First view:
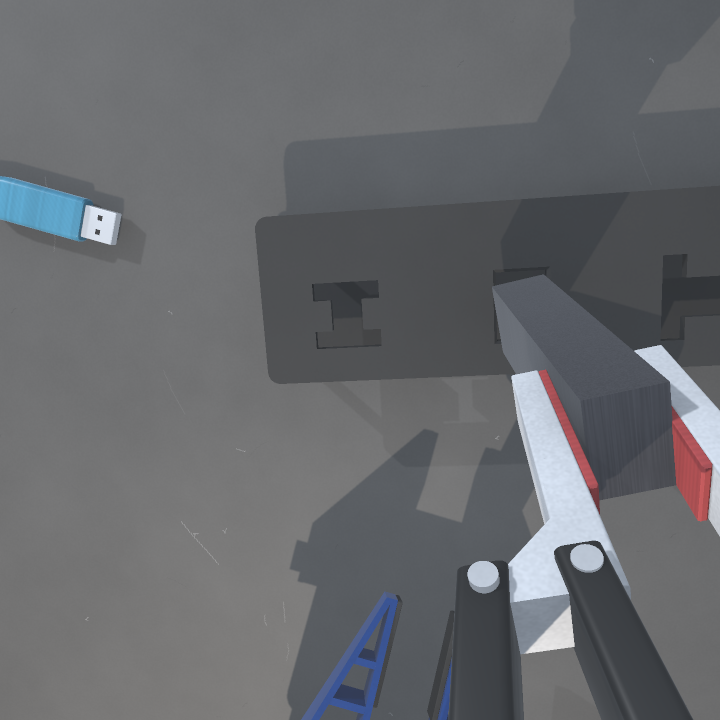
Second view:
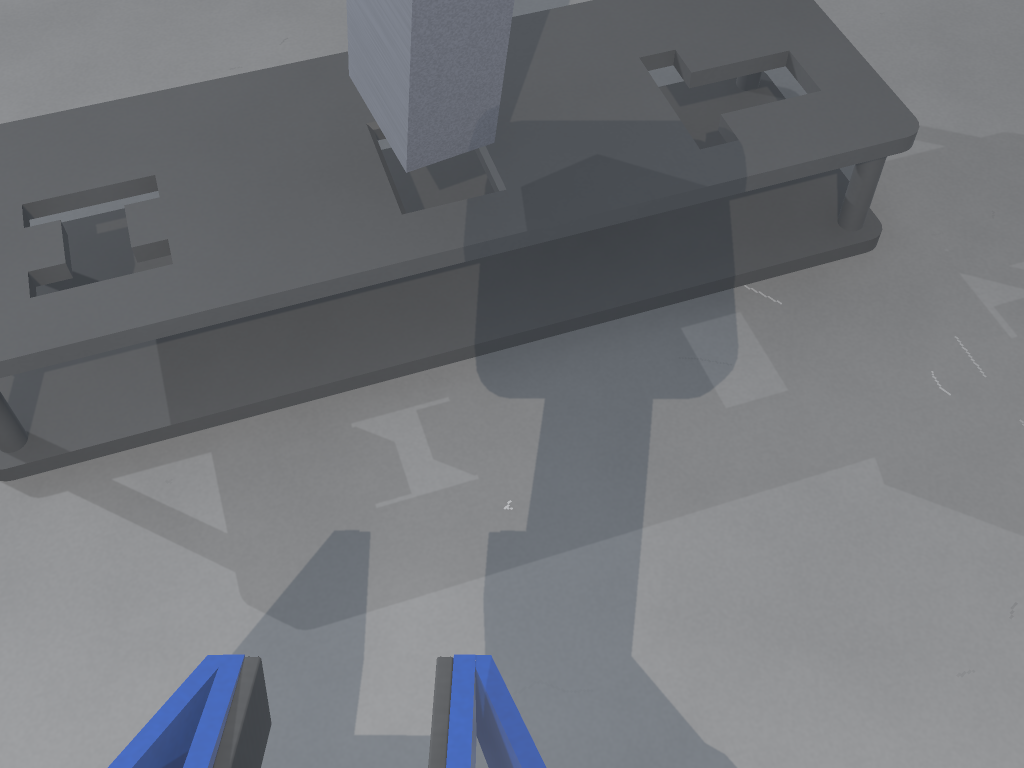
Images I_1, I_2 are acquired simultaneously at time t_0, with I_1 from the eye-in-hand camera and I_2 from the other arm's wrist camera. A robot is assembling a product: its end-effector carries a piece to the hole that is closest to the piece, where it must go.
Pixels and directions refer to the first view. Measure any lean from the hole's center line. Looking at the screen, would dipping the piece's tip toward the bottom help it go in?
Yes
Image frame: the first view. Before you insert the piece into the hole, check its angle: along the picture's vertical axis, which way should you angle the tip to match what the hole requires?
Down
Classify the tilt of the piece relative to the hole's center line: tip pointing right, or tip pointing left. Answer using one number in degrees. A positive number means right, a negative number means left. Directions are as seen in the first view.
-4
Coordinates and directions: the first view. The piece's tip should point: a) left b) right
b
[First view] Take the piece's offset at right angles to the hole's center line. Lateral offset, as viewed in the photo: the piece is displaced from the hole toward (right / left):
Left
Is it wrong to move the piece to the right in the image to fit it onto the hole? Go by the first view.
No
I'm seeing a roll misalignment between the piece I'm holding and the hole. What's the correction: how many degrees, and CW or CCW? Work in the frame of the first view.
10° CW
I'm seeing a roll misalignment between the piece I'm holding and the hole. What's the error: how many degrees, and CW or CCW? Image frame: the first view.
10° CCW
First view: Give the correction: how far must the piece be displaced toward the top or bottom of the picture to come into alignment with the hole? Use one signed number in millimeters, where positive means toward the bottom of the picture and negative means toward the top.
-1 mm
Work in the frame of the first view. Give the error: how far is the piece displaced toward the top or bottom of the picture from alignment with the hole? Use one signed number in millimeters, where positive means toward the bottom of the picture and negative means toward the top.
+1 mm
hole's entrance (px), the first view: x=522, y=306
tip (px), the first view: x=522, y=314
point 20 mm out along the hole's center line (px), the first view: x=534, y=312
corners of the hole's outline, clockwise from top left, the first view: x=496, y=272, x=547, y=269, x=547, y=338, x=497, y=341
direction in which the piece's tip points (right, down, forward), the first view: [0.01, -0.37, 0.93]
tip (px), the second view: x=420, y=108
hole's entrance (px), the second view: x=434, y=155
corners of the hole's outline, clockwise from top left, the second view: x=372, y=125, x=460, y=106, x=499, y=187, x=406, y=209
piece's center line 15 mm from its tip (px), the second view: x=424, y=39
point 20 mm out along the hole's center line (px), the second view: x=425, y=57
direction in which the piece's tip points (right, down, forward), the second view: [-0.11, 0.47, 0.88]
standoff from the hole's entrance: 11 mm
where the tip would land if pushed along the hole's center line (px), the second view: x=426, y=162
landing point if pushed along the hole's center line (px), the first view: x=516, y=310
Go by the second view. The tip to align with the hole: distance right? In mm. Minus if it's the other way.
2
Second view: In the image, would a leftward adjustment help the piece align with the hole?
No
